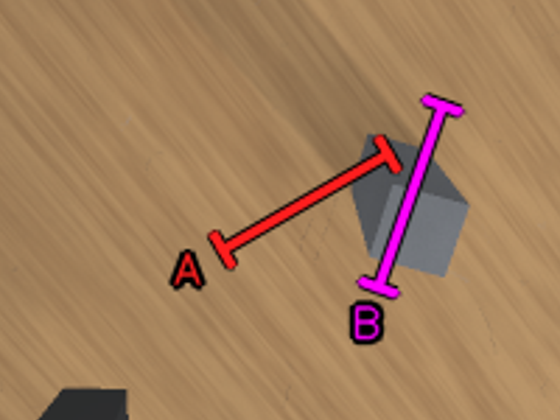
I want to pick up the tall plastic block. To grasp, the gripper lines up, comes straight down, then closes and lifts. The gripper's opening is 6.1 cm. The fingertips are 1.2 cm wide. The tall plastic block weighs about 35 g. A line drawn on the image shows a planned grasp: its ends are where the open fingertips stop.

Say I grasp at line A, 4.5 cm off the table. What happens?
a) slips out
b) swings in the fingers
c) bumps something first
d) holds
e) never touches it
c
